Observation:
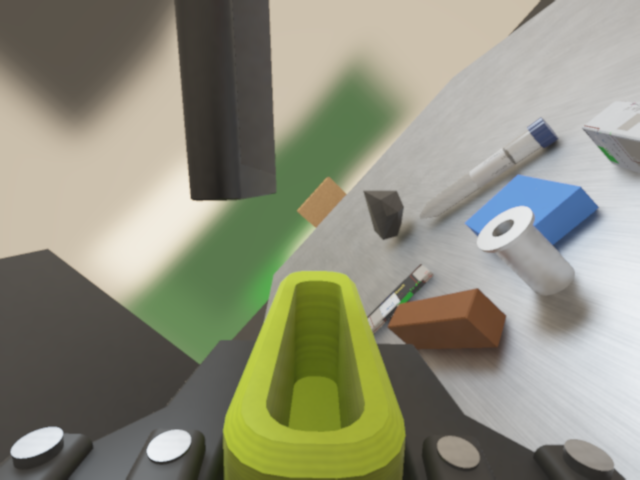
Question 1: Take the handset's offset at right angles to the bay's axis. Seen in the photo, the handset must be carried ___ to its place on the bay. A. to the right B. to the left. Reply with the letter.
A

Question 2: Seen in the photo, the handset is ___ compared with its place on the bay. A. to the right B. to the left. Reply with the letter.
B

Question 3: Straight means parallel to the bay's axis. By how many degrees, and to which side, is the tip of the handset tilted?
2° to the right

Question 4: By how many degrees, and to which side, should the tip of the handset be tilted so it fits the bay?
2° to the left

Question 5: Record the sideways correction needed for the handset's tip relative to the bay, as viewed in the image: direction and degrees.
Left, 2°

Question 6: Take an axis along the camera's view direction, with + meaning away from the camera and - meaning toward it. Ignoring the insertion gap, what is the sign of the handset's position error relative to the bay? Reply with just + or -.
+
